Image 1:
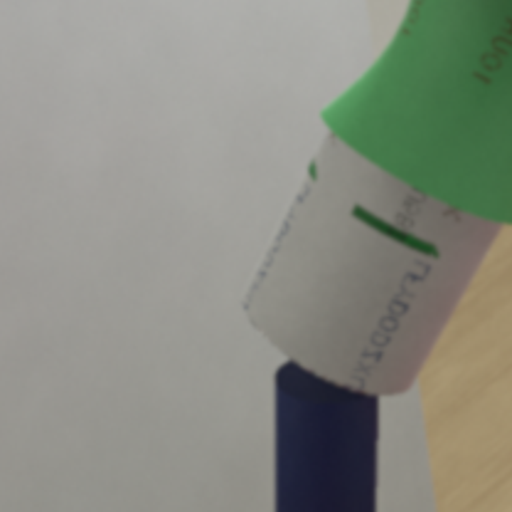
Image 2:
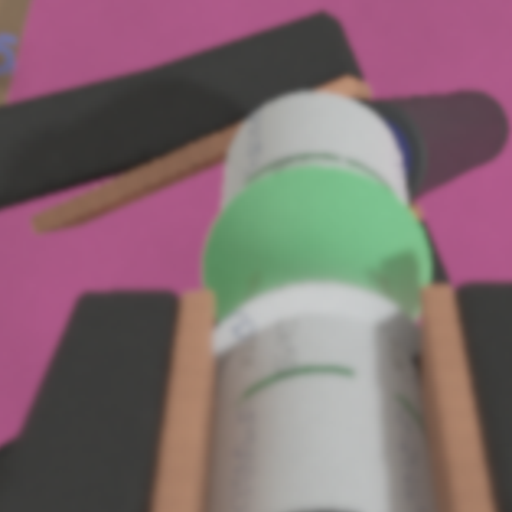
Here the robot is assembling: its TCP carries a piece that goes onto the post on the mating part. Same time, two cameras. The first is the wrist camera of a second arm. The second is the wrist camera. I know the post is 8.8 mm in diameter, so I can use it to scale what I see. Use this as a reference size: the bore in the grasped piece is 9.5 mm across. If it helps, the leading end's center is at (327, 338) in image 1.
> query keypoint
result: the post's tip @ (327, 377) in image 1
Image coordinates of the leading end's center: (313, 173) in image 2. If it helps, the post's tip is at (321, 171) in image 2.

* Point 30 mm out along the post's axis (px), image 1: (331, 16)
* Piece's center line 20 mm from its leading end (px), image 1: (442, 125)
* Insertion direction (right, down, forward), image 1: [-0.01, 0.96, 0.29]
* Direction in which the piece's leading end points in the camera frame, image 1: [-0.45, 0.86, 0.23]
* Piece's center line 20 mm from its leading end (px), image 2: (316, 294)
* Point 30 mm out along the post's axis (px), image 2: (235, 196)
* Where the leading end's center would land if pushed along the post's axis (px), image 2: (321, 170)
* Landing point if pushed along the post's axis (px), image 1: (326, 376)

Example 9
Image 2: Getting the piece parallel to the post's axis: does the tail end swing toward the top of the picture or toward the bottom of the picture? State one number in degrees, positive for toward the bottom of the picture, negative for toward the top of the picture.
-23

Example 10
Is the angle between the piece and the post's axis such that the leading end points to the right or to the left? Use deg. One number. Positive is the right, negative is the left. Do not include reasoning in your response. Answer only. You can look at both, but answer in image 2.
-12

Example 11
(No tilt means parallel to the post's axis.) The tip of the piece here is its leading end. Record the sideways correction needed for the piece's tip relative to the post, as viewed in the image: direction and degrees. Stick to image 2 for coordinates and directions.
Right, 12°

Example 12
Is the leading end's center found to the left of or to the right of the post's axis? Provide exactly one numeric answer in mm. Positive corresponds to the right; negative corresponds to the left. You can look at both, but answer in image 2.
0

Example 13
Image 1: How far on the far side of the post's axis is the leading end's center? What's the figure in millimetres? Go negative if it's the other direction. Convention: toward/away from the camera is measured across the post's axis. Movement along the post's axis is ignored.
0
